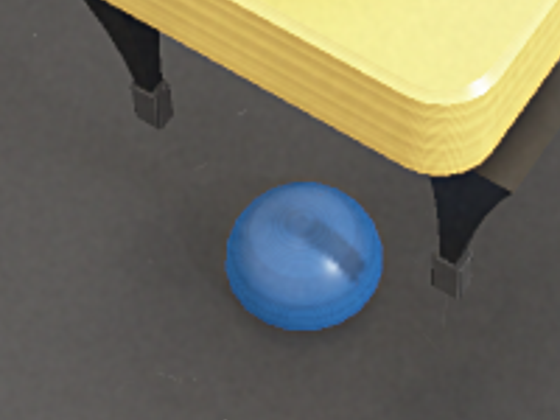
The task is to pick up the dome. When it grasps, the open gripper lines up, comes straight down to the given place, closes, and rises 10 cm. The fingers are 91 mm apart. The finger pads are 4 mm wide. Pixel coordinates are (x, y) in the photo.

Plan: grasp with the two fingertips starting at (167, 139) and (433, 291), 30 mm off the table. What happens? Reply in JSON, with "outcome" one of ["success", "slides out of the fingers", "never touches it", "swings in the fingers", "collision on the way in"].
{"outcome": "never touches it"}
